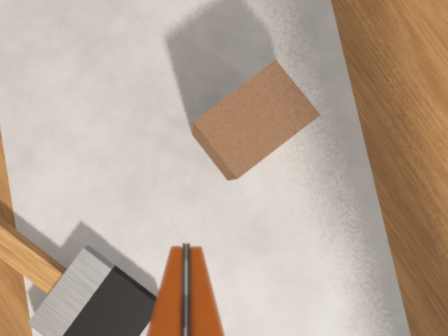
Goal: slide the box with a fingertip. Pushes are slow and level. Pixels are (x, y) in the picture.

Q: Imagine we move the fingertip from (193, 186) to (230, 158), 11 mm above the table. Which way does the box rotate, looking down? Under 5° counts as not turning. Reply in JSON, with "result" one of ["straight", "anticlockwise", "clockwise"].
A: {"result": "anticlockwise"}
